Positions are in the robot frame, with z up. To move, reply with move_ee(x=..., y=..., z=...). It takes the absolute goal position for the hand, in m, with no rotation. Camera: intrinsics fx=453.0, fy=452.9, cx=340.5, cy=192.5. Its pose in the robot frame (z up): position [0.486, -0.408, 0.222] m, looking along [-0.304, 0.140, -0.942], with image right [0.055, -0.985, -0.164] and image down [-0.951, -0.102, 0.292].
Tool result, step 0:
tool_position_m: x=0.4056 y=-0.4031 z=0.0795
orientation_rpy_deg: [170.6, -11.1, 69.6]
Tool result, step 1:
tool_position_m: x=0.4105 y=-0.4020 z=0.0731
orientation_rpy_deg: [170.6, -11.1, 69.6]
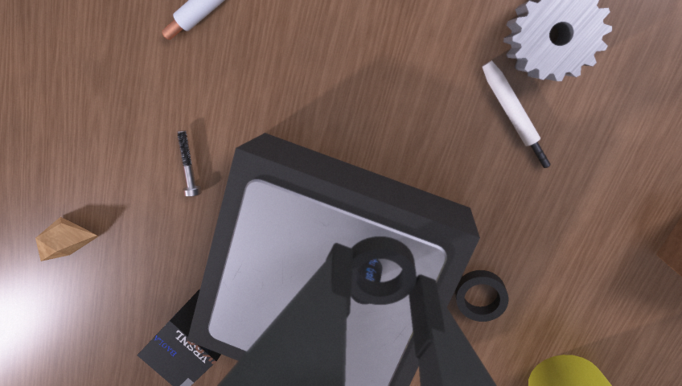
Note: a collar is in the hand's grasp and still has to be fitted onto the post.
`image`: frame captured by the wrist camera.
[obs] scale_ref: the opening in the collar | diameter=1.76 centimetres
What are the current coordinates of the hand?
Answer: x=0.4105 y=-0.4020 z=0.0731
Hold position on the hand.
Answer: move_ee(x=0.4105, y=-0.4020, z=0.0731)
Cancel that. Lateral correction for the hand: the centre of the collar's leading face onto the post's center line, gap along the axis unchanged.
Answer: move_ee(x=0.3953, y=-0.3965, z=0.0731)
